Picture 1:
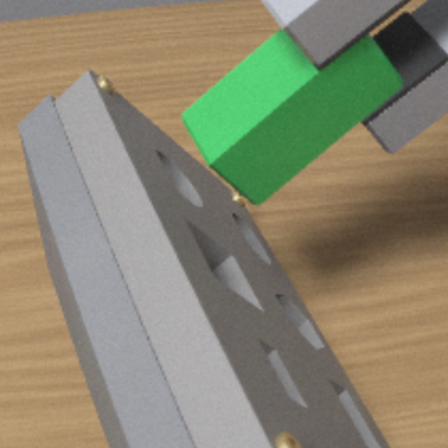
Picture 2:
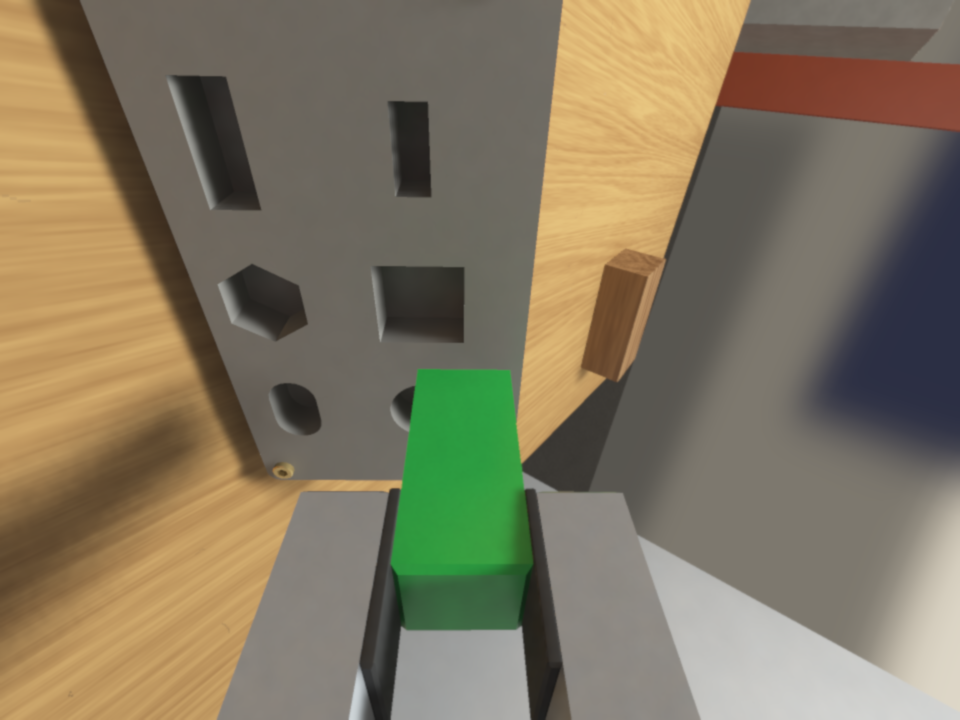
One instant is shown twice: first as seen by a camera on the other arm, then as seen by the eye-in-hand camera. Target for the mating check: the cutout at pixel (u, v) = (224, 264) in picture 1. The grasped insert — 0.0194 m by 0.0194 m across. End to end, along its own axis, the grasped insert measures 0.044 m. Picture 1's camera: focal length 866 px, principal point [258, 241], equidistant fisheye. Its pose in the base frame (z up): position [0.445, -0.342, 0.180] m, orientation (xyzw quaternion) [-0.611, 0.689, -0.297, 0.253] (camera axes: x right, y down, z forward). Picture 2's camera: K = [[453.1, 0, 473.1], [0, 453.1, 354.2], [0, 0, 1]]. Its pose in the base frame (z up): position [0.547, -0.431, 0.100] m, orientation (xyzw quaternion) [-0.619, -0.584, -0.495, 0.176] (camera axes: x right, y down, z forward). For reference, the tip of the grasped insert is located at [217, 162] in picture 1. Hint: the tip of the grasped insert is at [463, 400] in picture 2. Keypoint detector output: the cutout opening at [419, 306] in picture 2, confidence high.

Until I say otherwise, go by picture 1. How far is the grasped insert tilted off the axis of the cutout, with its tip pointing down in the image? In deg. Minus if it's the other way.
0

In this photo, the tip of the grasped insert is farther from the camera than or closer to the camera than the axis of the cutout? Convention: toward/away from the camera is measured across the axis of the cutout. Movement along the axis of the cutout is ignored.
farther

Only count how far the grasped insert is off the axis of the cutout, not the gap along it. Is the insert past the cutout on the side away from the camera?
Yes

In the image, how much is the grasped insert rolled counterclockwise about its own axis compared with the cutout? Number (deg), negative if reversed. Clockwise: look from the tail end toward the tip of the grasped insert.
0
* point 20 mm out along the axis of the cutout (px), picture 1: [292, 208]
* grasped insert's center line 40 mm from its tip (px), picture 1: [352, 48]
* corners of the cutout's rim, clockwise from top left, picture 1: [183, 217], [232, 254], [264, 312], [214, 276]
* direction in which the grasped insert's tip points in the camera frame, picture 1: [-0.76, 0.63, 0.18]
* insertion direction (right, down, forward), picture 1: [-0.76, 0.63, 0.18]
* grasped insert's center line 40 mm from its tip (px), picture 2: [462, 577]
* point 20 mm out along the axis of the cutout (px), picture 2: [411, 361]
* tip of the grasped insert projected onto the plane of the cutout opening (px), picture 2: [464, 364]
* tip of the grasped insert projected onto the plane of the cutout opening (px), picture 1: [174, 199]
